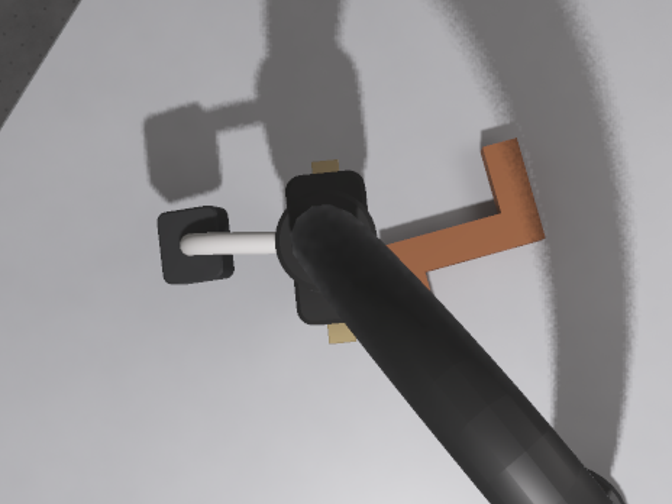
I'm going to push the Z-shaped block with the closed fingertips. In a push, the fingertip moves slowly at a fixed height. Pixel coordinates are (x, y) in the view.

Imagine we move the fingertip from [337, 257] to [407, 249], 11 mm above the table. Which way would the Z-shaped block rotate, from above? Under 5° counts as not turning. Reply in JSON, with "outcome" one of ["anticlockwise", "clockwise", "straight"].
{"outcome": "straight"}
